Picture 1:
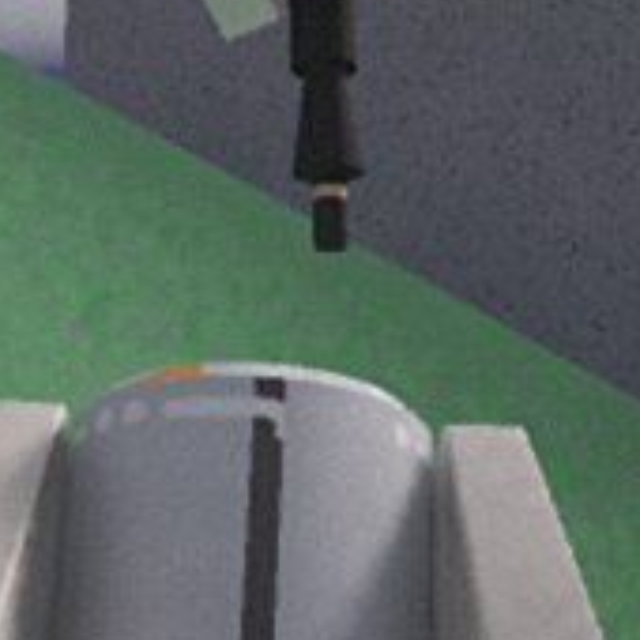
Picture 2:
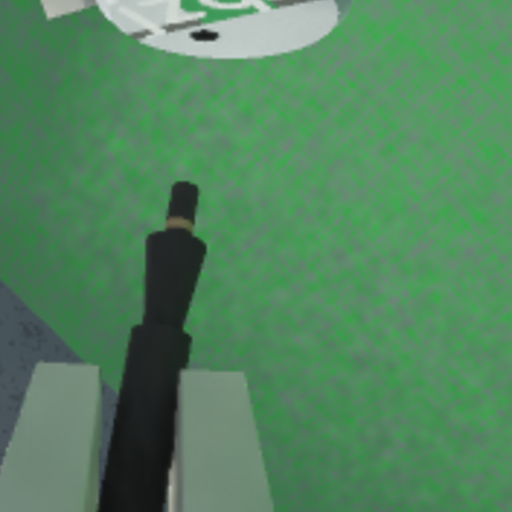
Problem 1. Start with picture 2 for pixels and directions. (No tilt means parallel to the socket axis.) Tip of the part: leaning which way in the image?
Right
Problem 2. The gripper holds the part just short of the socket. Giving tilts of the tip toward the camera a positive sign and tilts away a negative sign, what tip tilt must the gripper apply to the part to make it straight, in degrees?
+16°
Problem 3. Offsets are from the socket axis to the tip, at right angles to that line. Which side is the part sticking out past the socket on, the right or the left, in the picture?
left
